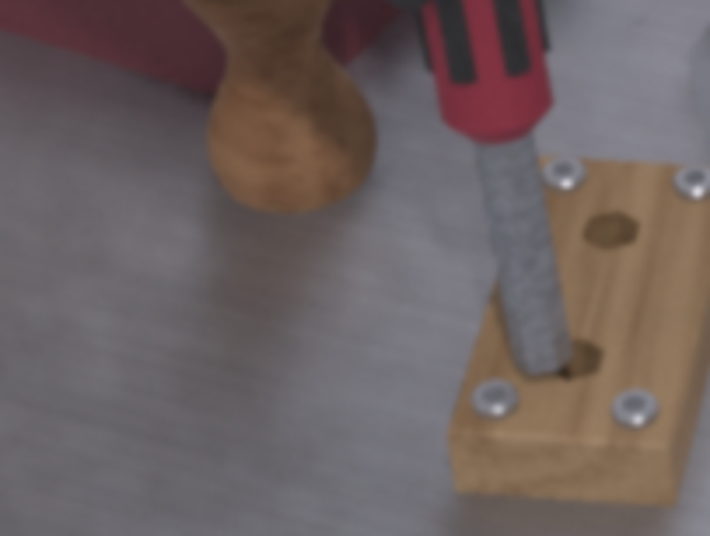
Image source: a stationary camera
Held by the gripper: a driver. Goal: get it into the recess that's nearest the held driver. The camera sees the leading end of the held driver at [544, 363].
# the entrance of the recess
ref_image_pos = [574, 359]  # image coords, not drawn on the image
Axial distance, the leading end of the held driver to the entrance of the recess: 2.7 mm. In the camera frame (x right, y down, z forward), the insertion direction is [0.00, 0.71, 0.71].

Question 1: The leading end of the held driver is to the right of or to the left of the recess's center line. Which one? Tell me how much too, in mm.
left, 4 mm
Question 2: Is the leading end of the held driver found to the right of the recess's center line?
no
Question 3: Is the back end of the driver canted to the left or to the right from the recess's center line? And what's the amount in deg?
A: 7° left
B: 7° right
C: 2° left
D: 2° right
C
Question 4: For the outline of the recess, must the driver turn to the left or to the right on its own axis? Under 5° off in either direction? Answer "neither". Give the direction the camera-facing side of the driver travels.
right
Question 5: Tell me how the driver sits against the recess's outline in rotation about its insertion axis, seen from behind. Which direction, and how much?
Clockwise, 19 degrees
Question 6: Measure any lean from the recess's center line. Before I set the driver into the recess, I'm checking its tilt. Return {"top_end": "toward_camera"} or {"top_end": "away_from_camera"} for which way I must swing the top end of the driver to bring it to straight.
{"top_end": "toward_camera"}
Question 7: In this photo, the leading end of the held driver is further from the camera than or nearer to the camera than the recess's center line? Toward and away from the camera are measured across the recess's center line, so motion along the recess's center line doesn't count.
nearer
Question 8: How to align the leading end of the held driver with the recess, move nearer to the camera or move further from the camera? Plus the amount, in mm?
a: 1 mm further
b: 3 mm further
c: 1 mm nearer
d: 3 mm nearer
b
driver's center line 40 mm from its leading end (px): [493, 84]
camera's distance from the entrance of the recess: 49.5 cm
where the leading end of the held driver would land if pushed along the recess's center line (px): [547, 377]
